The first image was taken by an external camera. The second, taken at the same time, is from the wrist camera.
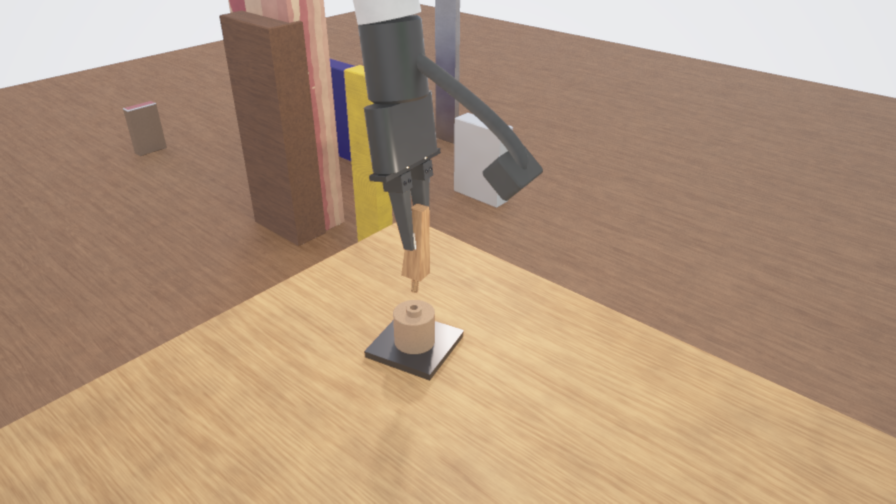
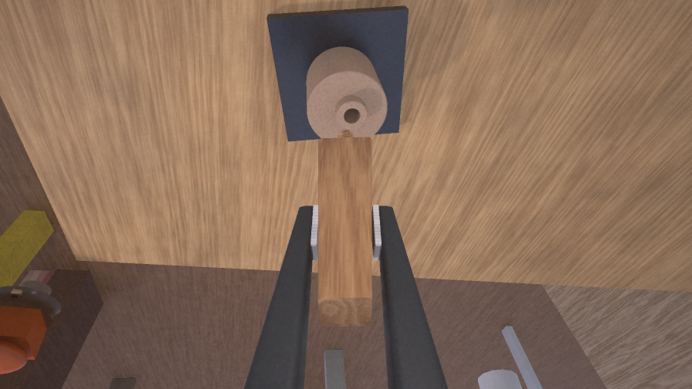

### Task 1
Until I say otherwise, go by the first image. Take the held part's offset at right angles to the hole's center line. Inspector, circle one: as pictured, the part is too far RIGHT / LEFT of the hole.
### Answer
Right
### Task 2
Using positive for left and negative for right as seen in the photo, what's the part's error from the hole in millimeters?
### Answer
-1 mm
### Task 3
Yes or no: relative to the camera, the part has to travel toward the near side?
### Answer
Yes
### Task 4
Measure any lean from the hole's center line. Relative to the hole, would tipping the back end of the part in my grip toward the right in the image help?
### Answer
No
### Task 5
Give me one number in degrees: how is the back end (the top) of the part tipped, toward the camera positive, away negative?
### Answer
-4°
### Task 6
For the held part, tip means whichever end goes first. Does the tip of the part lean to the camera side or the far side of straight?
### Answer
It leans to the camera side, by 4°.
